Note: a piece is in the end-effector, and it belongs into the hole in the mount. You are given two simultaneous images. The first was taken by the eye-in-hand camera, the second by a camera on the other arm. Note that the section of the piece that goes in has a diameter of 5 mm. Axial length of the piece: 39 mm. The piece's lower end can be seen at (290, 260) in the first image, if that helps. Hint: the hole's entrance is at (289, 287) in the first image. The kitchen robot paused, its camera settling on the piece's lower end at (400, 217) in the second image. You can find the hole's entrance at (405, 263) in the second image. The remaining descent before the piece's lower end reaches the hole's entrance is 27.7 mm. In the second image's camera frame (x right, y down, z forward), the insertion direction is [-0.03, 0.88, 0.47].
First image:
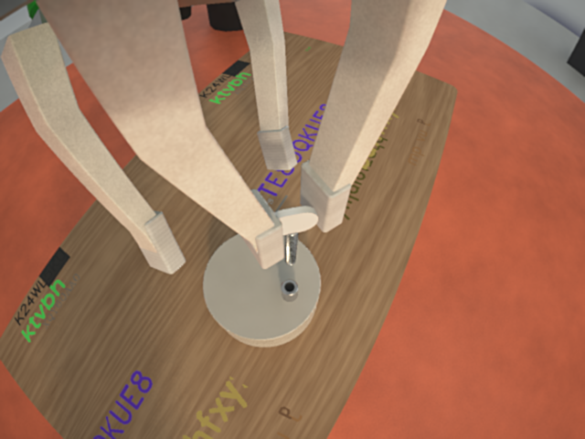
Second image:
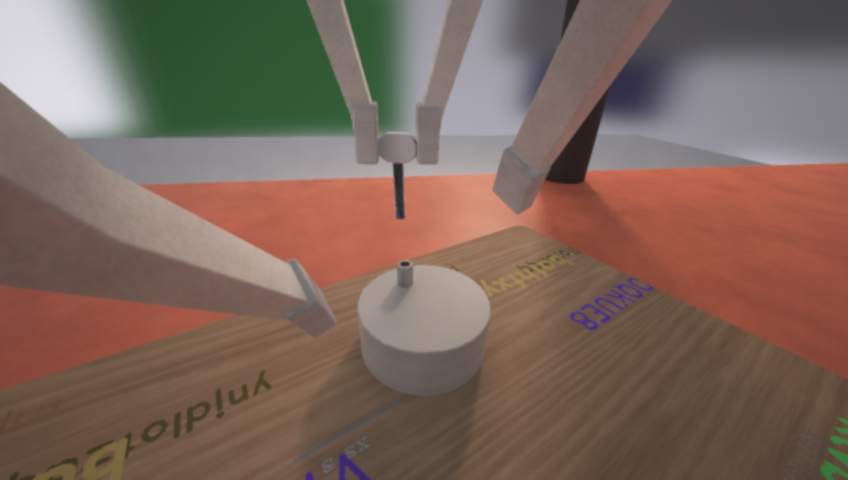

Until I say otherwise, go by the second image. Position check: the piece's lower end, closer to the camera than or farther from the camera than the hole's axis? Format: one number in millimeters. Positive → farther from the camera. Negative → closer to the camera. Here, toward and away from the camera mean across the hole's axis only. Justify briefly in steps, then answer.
The second image: tip at (400, 217), hole at (405, 263)
The first image: tip at (290, 260), hole at (289, 287)
Let g be the gap along the axis, d the offset away from the second image's camera, and s the offset to the right in the second image
s ≈ -2.1 mm
In the second image it looks 22.0 mm out along the axis: 0.84 g + 0.54 d = 22.0
In the first image it looks 11.6 mm out along the axis: 0.32 g - 0.82 d - 0.48 s = 11.6
Solving: g = 27.6 mm, d = -2.2 mm
Final answer: -2.2

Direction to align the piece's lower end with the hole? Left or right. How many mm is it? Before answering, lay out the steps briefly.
Tip at (400, 217), hole at (405, 263)
Gap along the axis ≈ 27.7 mm
Pushed straight in, it lands at (401, 266)
Its miss has a component of 3.9 px left
Scale that way ≈ 1.91 px/mm
Offset = 3.9 / 1.91 = 2.0 mm
Final answer: 2.0 mm right
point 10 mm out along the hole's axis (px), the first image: (289, 280)
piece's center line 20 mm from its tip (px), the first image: (291, 238)
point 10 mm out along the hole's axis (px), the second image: (405, 247)
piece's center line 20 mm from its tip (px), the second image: (398, 176)
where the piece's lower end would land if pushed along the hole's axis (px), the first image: (290, 281)
